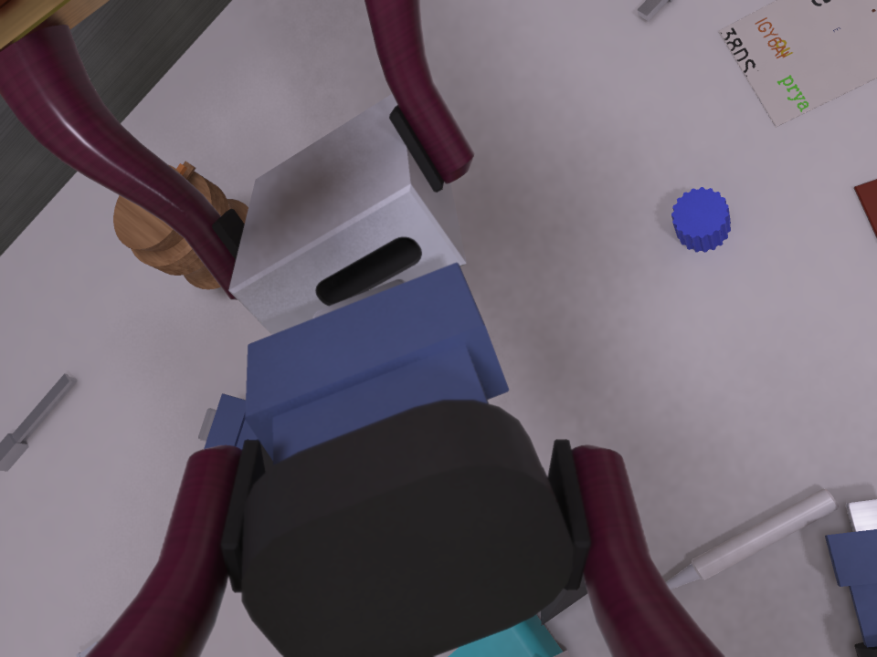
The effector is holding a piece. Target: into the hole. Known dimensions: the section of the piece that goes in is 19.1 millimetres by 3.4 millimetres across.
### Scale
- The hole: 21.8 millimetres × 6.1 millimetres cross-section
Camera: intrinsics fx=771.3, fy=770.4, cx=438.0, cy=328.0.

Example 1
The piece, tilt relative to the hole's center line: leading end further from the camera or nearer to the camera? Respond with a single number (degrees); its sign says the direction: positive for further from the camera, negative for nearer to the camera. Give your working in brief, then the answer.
If it were straight, the piece would be seen about 35° from end-on
It's seen about 32° from end-on
Its rear end leans 35 - 32 = 3° nearer to the camera, so its leading end points further from the camera
So: 3
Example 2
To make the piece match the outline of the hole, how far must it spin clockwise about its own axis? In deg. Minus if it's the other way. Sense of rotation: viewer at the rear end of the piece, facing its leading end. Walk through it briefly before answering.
Across its leading end, its midline runs from (316, 318) to (405, 283)
Matched to the hole, that would run from (321, 326) to (400, 276)
So it's rolled about 13° clockwise
So: -13
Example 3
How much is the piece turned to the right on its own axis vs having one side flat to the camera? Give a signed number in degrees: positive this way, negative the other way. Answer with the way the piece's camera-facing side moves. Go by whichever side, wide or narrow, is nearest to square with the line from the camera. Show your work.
Across its leading end, its midline runs from (316, 318) to (405, 283)
Square to the camera, that would run from (313, 310) to (408, 292)
So it's rolled about 13° to the left
So: -13
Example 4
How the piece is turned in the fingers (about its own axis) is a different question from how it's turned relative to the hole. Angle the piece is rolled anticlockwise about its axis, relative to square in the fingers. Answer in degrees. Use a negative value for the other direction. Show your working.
Across its leading end, its midline runs from (316, 318) to (405, 283)
Square in the fingers, that would run from (312, 305) to (408, 297)
So it's rolled about 20° anticlockwise
So: 20
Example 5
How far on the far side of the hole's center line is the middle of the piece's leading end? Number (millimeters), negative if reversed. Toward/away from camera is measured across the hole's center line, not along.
3.2
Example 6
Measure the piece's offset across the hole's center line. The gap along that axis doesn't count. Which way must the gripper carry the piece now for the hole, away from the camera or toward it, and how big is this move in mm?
Toward the camera, 3.2 mm.
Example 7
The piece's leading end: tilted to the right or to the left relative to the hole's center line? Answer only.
left
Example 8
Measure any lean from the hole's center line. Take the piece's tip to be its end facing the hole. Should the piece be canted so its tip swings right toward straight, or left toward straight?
Right
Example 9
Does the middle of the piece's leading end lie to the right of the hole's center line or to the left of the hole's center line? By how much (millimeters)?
1.4 mm left
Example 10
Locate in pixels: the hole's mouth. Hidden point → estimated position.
(368, 272)
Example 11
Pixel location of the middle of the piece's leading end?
(360, 301)
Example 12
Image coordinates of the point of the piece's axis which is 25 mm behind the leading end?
(376, 381)
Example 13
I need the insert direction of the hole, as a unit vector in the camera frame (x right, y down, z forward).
[-0.08, -0.61, 0.79]
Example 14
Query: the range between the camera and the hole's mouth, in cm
14.8 cm
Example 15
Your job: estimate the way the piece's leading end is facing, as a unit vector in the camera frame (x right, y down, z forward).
[-0.18, -0.55, 0.82]
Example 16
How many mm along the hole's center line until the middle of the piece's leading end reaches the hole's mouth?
4.9 mm
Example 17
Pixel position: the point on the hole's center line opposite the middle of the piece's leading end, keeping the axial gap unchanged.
(368, 287)
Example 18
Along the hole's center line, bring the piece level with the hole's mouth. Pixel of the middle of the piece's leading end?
(360, 286)
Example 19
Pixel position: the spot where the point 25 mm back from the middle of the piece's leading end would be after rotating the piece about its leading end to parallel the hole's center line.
(360, 390)
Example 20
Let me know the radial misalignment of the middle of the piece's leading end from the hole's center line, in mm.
3.5
